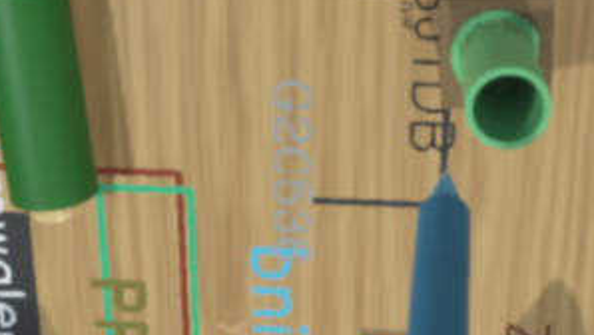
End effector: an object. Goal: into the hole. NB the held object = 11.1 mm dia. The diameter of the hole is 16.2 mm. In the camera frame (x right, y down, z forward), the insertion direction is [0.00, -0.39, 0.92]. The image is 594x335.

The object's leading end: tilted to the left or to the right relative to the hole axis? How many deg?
right, 4°
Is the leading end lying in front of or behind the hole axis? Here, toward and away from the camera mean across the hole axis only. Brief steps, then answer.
Leading end at (446, 171), hole at (508, 109)
Gap along the axis ≈ 7.4 mm
Pushed straight in, it lands at (445, 159)
Its miss has a component of 41.6 px away from the viewer
Scale that way ≈ 4.17 px/mm
Offset = 41.6 / 4.17 = 10.0 mm
Final answer: behind
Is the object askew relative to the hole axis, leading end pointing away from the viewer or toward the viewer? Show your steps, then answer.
Leading end at (446, 171)
50 mm back along its center line: (439, 309)
If it were straight, that would be at (452, 278)
The difference has a component of 30.6 px away from the viewer
At about 4.87 px/mm, that's 30.6 / 4.87 = 6.3 mm
Its tail end leans asin(6.3 / 50) = 7° that way, so its leading end points toward the viewer
Final answer: toward
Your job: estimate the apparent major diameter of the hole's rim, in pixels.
73 px
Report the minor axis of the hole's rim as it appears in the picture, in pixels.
68 px
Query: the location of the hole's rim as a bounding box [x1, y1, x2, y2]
[472, 74, 544, 142]
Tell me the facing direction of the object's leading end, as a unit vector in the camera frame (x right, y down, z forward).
[0.05, -0.51, 0.86]
